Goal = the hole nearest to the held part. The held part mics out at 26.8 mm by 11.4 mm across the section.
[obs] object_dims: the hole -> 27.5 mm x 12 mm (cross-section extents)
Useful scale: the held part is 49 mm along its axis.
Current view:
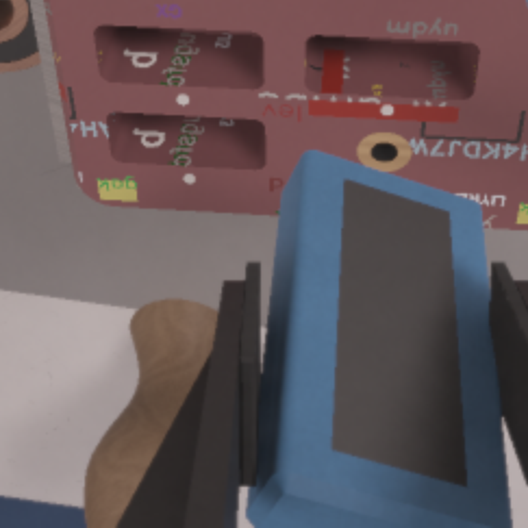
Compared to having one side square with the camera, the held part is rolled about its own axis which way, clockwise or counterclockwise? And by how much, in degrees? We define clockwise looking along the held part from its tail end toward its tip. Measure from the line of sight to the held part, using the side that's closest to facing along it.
clockwise, 23°

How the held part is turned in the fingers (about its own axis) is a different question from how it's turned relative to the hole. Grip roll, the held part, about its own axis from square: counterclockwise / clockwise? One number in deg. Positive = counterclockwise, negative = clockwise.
-20

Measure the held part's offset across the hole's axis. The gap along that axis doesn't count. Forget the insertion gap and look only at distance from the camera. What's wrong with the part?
Too far from the camera.

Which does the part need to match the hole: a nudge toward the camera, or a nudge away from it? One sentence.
It needs a nudge toward the camera.

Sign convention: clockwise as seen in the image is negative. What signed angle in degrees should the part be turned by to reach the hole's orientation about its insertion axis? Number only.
20
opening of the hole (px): (390,68)
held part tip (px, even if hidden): (380,194)
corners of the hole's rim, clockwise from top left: (305,34), (481,42), (473,100), (304,92)
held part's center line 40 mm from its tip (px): (379,461)
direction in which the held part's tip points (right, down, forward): [0.08, -0.59, 0.80]
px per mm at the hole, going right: 6.3
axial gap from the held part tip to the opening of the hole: 25.2 mm
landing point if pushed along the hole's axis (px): (381,79)
